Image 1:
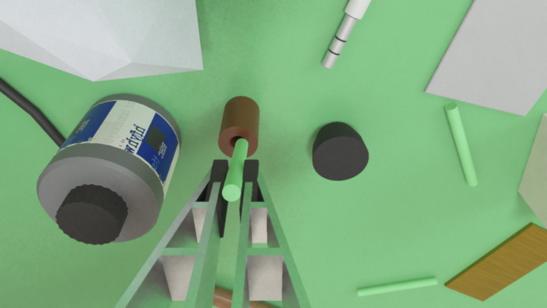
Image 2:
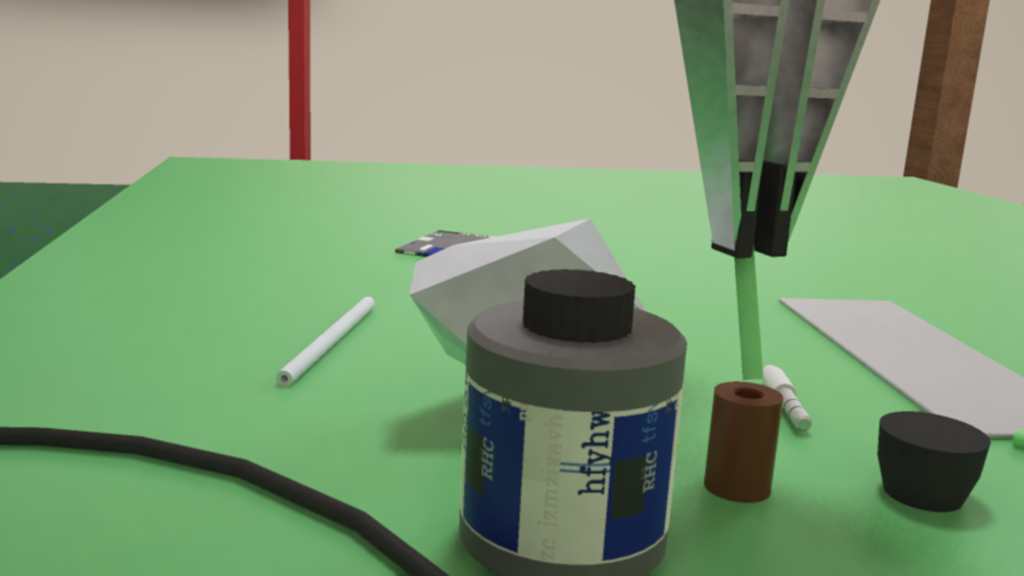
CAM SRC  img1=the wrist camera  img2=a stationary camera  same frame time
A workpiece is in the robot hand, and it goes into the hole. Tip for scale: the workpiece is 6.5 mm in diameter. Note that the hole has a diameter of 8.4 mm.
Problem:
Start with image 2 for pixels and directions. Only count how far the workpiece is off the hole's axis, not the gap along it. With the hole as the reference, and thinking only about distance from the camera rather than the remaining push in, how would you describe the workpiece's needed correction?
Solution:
Closer to the camera
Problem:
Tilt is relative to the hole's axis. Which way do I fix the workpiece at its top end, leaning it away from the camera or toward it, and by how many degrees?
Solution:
Toward the camera, 18°
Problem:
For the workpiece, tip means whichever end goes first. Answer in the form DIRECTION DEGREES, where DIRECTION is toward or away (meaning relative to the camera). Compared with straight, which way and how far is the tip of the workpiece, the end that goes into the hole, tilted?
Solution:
toward 18
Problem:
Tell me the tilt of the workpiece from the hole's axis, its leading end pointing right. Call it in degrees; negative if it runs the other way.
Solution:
11
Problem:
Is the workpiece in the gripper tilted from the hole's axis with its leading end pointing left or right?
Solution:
right
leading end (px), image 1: [242, 144]
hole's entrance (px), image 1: [238, 143]
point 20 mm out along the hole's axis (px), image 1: [235, 167]
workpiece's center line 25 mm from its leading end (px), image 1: [238, 158]
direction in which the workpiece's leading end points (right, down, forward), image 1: [-0.02, -0.28, 0.96]
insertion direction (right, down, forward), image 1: [0.00, -0.60, 0.80]
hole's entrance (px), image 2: [748, 393]
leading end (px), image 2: [753, 379]
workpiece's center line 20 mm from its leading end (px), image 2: [748, 316]
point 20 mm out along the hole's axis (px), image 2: [755, 332]
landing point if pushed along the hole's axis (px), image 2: [751, 390]
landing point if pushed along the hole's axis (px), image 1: [242, 140]
